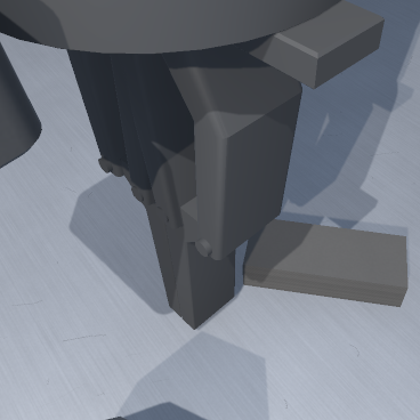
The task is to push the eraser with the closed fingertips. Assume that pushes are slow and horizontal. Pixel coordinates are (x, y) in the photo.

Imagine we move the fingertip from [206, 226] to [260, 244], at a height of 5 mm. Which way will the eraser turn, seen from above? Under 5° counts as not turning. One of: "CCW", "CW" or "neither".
neither
